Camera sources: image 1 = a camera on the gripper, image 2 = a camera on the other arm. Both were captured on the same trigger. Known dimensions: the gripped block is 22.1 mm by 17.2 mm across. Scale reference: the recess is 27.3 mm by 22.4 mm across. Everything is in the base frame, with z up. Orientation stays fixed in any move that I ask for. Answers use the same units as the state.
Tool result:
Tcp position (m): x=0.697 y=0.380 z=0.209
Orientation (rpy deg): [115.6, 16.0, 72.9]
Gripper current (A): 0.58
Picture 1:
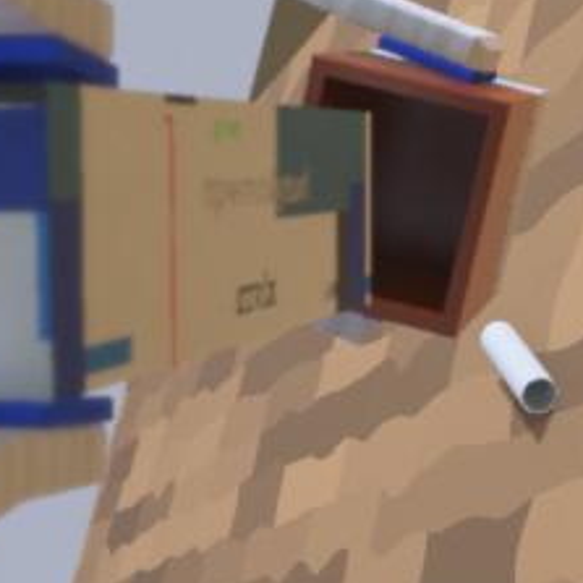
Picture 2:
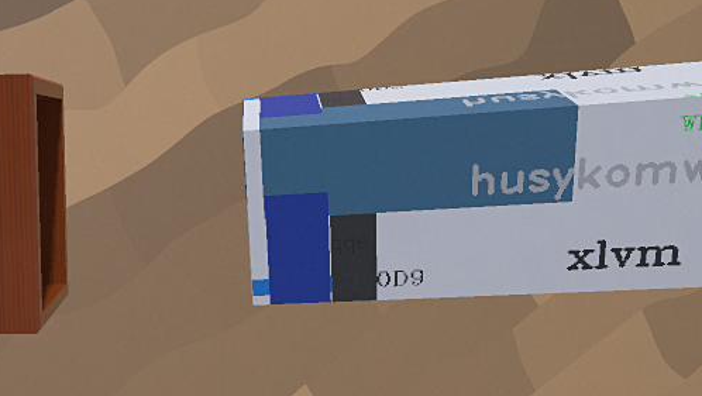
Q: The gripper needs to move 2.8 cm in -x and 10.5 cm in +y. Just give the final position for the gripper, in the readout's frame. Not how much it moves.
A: x=0.669 y=0.485 z=0.209
